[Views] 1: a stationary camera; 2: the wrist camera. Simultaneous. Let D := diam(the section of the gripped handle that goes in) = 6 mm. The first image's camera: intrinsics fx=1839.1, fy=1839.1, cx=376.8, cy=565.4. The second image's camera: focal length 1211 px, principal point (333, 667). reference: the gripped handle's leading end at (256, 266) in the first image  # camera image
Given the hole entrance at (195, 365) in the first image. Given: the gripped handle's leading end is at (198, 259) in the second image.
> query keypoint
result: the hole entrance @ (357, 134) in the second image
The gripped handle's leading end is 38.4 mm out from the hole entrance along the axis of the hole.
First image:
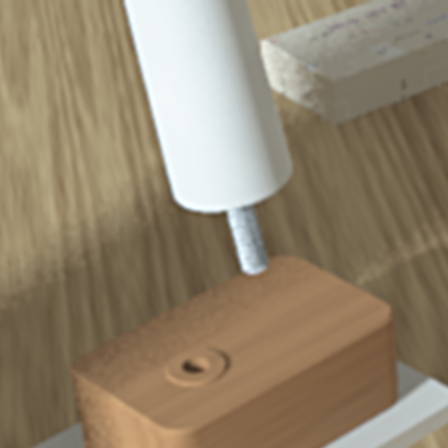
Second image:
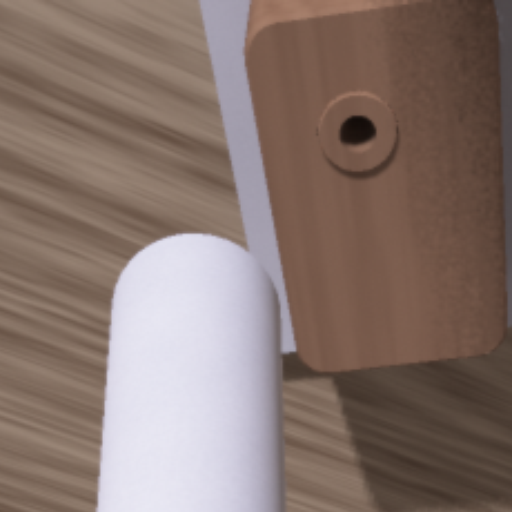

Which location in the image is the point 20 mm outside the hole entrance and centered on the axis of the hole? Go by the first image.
(185, 294)
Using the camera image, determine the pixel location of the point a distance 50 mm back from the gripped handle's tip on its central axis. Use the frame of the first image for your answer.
(201, 57)
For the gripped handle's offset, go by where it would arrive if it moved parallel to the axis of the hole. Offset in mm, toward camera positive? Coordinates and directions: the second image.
-7 mm
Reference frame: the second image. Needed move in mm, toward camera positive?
7 mm
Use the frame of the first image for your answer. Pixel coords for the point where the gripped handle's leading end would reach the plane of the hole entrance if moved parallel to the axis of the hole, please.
(272, 408)
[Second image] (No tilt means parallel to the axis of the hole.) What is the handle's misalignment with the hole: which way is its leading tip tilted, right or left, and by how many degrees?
Left, 4 degrees
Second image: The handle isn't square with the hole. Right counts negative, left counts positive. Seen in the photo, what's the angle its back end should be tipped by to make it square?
4°
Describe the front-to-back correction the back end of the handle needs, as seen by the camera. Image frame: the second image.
Leaning away from the camera
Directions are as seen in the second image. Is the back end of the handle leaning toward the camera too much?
Yes
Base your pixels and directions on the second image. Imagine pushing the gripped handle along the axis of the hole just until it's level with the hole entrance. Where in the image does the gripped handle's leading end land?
(213, 157)
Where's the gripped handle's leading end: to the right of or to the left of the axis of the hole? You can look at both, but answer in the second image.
left
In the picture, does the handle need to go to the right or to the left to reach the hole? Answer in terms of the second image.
It needs to go to the right.
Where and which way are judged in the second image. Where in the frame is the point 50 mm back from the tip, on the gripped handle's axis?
(195, 405)
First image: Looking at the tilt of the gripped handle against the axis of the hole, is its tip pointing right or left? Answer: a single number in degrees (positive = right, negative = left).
7
